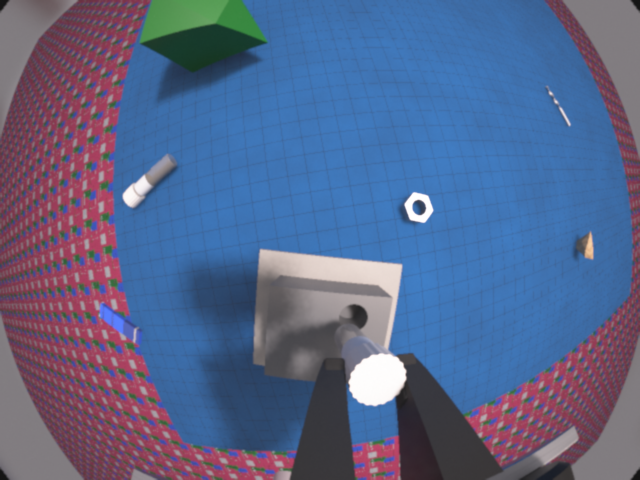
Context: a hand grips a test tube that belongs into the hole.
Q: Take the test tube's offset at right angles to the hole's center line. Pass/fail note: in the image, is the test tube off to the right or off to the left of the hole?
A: Off to the left
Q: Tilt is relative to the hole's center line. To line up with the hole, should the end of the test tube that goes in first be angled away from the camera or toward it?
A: toward
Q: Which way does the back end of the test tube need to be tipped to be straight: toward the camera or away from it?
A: The back end needs to be tipped away from the camera.
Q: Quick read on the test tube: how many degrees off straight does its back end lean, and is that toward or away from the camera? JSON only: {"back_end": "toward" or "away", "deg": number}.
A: {"back_end": "toward", "deg": 8}
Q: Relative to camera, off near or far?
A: Far
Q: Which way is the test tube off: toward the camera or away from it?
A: Away from the camera, 1.7 mm.
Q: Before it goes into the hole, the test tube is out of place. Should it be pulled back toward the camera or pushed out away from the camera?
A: Pulled back
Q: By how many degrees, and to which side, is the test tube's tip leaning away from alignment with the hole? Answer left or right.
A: 6 degrees, left
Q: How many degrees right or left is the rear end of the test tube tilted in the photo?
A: 6° right.
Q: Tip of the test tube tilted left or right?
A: Left
